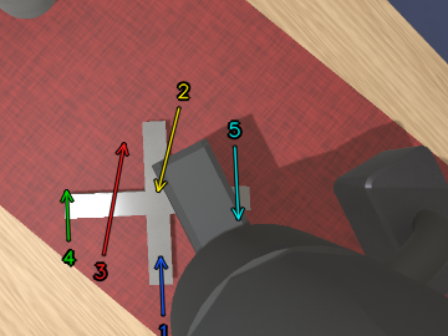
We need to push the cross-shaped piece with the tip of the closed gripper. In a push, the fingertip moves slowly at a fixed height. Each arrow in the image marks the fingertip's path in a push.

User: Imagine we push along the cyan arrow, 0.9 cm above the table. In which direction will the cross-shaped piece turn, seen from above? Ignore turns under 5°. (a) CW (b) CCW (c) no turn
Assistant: a

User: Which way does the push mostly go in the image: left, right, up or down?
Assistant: down

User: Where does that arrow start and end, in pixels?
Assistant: From [234, 146] to [238, 218]
